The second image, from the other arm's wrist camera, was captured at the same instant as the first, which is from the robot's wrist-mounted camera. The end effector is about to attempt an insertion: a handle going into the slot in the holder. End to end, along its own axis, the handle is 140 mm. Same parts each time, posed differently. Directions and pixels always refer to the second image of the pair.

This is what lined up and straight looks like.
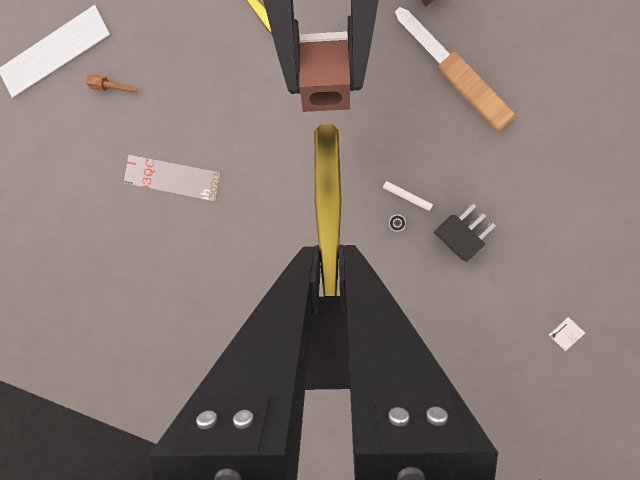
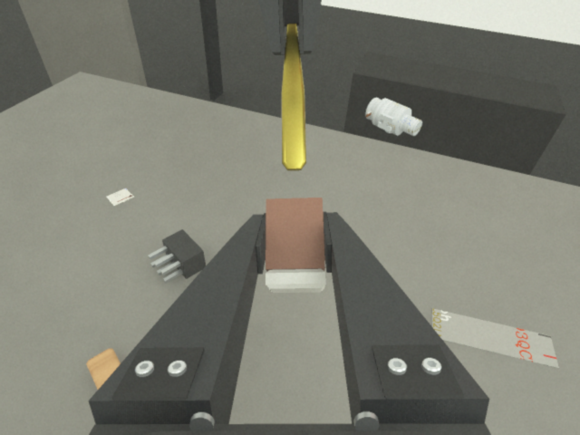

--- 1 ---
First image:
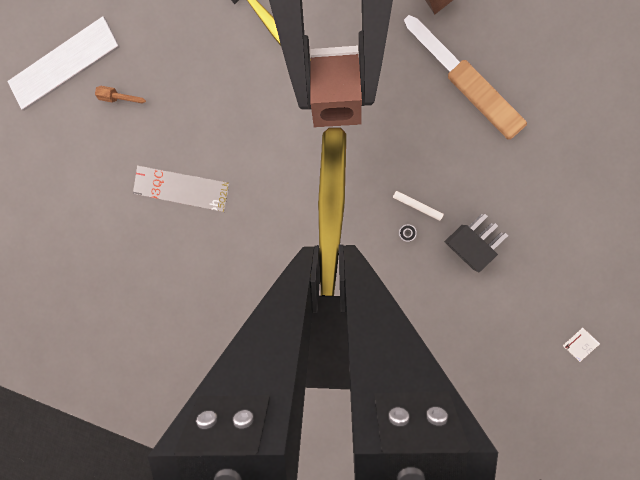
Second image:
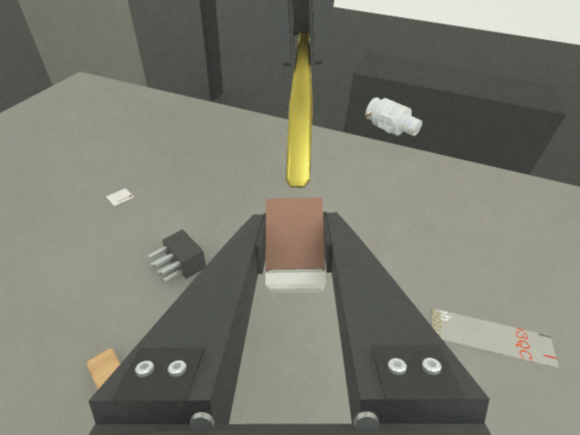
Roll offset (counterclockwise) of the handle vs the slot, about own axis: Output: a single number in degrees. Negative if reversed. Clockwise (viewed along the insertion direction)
-1

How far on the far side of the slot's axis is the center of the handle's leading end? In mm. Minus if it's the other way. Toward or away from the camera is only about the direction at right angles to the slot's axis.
0.4

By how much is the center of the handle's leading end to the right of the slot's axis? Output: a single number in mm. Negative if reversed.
1.5

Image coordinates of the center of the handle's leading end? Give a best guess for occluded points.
(297, 186)

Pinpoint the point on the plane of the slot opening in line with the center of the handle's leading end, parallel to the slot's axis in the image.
(297, 205)

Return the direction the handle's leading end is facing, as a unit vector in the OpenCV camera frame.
[-0.05, 0.96, -0.27]

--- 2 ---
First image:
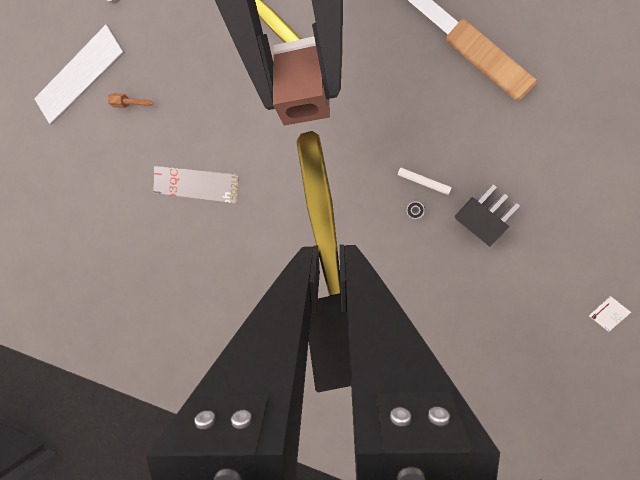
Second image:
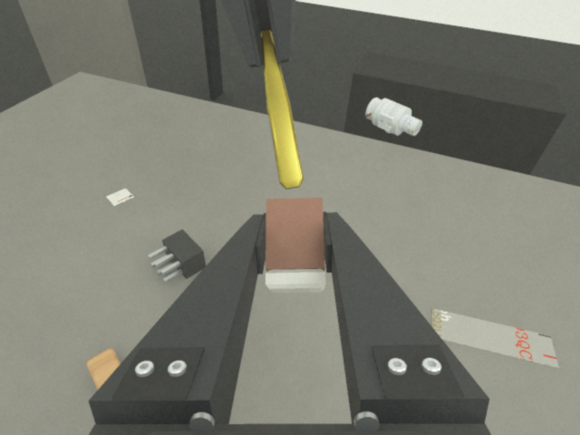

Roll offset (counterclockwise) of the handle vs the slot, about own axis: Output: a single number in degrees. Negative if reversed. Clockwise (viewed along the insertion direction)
-1

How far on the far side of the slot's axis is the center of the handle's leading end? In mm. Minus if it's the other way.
5.4

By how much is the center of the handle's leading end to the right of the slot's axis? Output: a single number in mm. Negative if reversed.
-1.0

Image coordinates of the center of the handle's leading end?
(292, 187)

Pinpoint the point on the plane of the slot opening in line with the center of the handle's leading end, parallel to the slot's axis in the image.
(293, 208)

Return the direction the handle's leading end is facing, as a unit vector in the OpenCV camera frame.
[0.16, 0.97, -0.20]

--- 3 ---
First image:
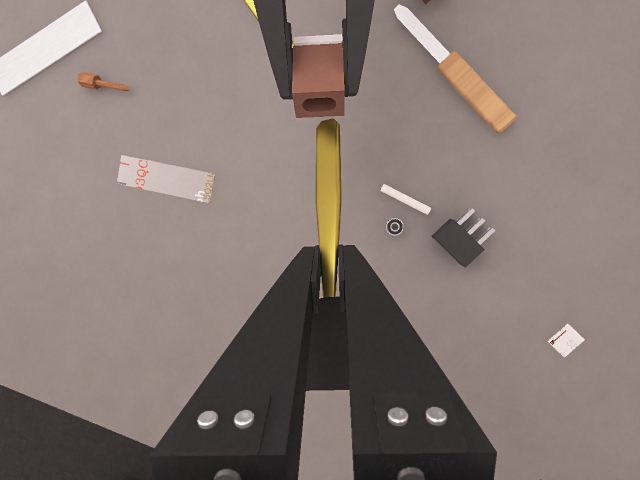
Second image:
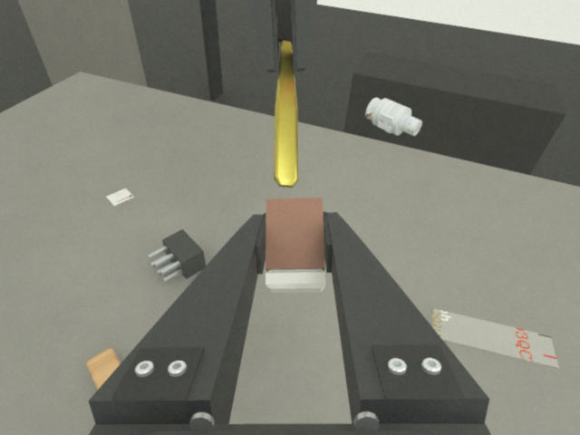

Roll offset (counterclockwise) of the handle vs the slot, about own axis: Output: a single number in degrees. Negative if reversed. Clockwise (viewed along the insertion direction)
17

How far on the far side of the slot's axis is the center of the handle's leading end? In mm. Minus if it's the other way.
1.0

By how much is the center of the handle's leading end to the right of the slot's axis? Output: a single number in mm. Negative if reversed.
-4.6

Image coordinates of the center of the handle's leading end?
(286, 186)

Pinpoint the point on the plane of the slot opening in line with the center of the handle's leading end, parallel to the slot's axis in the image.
(286, 205)

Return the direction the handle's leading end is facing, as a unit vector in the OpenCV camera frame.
[0.00, 0.94, -0.34]
